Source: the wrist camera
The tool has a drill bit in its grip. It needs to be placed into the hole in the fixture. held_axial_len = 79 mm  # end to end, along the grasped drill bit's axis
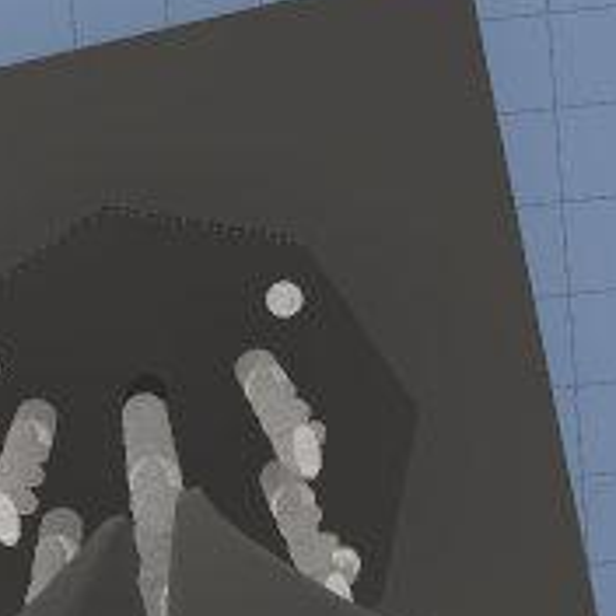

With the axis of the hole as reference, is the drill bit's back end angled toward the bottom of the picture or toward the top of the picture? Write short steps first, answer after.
Leading end at (144, 414)
50 mm back along its center line: (161, 519)
If it were straight, that would be at (152, 497)
The difference has a component of 22.1 px toward the bottom of the picture
At about 9.91 px/mm, that's 22.1 / 9.91 = 2.2 mm
Its back end leans asin(2.2 / 50) = 3° that way, so its leading end points toward the top of the picture
Final answer: Down
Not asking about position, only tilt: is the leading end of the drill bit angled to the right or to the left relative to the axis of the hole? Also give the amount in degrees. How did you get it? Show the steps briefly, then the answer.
Leading end at (144, 414)
50 mm back along its center line: (161, 519)
If it were straight, that would be at (152, 497)
The difference has a component of 9.4 px to the right
At about 10.11 px/mm, that's 9.4 / 10.11 = 0.9 mm
Its back end leans asin(0.9 / 50) = 1° that way, so its leading end points to the left
Final answer: Left, 1 deg
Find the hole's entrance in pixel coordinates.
(146, 395)
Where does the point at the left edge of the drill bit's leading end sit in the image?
(126, 414)
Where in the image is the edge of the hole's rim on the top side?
(146, 374)
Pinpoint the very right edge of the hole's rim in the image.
(168, 396)
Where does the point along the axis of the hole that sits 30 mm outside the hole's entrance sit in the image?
(150, 434)
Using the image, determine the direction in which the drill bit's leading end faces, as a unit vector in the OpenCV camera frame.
[-0.01, -0.16, 0.99]
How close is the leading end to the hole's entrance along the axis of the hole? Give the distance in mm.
Hard to tell from nearly end-on: probably 0 to 20 mm. A side view would settle it.
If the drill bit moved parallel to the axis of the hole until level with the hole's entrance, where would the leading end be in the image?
(143, 398)
